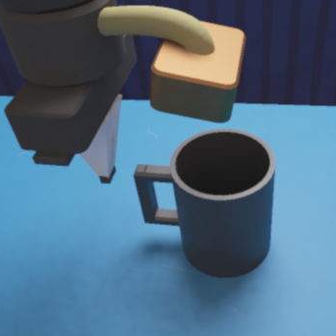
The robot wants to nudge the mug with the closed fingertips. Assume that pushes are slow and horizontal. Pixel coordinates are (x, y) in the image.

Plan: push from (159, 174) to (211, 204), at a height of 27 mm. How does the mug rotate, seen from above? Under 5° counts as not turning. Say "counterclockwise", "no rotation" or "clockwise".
clockwise
